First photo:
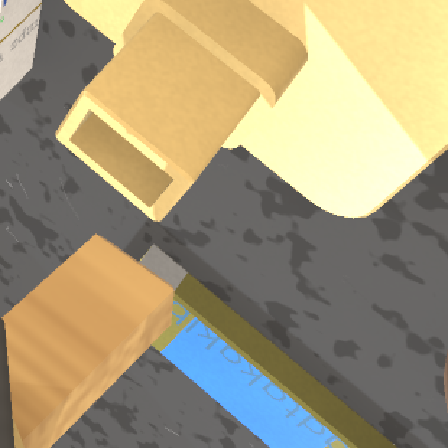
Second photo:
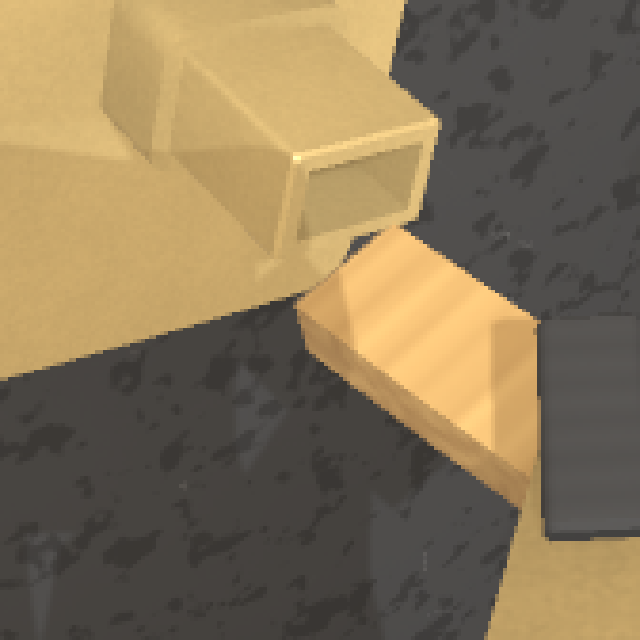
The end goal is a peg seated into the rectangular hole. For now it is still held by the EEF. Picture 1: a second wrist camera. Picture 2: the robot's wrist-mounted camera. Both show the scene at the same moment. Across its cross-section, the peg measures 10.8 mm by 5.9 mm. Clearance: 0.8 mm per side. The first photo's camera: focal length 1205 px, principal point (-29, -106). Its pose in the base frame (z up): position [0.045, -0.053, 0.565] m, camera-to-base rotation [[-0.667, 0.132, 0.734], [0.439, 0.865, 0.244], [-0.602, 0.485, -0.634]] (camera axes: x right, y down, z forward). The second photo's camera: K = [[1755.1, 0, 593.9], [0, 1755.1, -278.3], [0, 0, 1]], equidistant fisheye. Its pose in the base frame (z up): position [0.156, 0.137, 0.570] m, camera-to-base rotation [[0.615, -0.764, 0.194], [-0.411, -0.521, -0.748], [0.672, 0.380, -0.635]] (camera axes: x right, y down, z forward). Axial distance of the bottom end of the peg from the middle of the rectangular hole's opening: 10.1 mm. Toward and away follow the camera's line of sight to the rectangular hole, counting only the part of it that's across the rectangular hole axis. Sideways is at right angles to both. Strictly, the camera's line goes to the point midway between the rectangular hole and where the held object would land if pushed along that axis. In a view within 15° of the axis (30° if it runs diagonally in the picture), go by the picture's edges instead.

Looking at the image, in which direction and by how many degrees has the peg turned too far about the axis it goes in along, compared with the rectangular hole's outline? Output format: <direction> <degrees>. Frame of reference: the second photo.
counterclockwise 22
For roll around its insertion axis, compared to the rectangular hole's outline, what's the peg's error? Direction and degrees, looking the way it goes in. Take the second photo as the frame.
Counterclockwise 22°
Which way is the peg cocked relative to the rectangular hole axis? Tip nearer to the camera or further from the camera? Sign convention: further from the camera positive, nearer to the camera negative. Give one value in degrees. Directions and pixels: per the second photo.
-4
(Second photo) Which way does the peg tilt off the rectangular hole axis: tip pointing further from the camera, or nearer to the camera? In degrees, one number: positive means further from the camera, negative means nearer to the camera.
-4
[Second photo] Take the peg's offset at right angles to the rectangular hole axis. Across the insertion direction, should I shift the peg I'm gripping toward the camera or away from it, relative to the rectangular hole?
I should shift it away from the camera.
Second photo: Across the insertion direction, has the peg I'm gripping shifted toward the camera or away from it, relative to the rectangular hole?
It has shifted toward the camera.
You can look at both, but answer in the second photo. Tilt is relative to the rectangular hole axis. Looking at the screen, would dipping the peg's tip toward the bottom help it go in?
No
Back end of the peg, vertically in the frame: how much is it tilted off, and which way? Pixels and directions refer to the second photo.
7°, up
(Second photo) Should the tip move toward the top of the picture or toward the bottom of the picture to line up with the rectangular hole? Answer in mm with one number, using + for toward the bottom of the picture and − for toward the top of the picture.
-6
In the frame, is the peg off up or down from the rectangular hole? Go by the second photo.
down
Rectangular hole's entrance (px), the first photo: (119, 159)
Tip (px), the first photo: (137, 274)
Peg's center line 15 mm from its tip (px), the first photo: (45, 361)
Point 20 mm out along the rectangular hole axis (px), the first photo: (21, 276)
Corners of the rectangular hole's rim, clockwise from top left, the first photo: (89, 109), (174, 179), (149, 208), (68, 140)
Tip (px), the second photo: (344, 282)
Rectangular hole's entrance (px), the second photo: (360, 191)
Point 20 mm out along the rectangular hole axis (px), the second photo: (512, 327)
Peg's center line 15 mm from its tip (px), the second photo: (485, 383)
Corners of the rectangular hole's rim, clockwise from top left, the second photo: (309, 171), (423, 141), (407, 209), (295, 242)
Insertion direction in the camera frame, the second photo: [-0.67, -0.38, 0.64]
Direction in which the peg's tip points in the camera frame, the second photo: [-0.77, -0.34, 0.54]
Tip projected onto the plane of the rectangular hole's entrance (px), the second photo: (271, 211)
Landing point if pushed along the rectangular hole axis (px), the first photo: (182, 214)
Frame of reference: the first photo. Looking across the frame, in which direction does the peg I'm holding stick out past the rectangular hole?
To the right.
